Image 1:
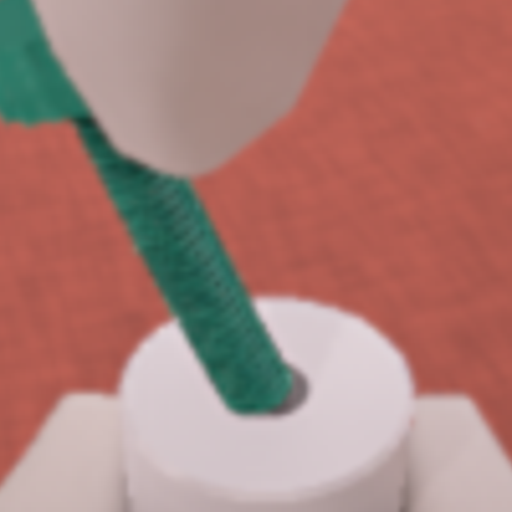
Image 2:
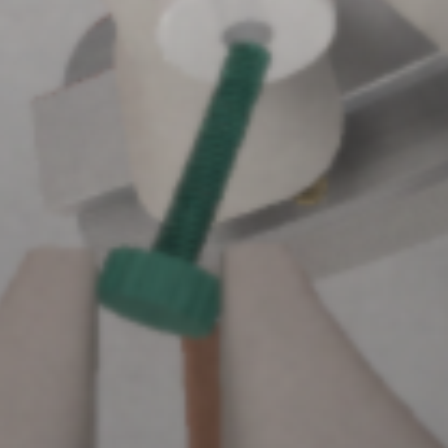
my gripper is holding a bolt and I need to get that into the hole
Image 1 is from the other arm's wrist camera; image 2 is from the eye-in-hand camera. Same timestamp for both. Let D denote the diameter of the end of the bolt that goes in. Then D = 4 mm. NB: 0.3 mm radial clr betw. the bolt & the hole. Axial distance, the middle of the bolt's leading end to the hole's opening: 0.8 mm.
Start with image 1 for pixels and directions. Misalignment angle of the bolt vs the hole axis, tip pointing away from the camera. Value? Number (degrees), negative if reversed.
-5
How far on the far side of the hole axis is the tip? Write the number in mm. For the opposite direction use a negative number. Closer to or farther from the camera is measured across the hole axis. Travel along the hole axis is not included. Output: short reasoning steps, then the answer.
Image 1: tip at [258, 392], hole at [266, 388]
Image 2: tip at [250, 51], hole at [247, 36]
Let g be the gap along the axis, d the offset away from image 1's camera, and s the offset to the right in image 1
s ≈ -0.4 mm
In image 1 it looks -0.2 mm out along the axis: 0.68 g + 0.74 d = -0.2
In image 2 it looks 1.4 mm out along the axis: 0.79 g - 0.53 d - 0.3 s = 1.4
Solving: g = 0.9 mm, d = -1.1 mm
So: -1.1
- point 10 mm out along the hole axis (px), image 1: [268, 253]
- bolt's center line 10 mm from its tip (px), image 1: [183, 253]
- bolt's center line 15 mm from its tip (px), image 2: [194, 205]
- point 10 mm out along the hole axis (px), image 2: [256, 133]
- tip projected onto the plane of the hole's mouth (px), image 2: [250, 44]
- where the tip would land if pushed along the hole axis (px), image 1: [258, 402]
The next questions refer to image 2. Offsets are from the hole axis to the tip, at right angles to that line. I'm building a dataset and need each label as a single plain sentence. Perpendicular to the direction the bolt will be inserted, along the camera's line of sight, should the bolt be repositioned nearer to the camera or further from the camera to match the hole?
It should be repositioned nearer to the camera.
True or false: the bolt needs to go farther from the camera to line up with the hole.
False
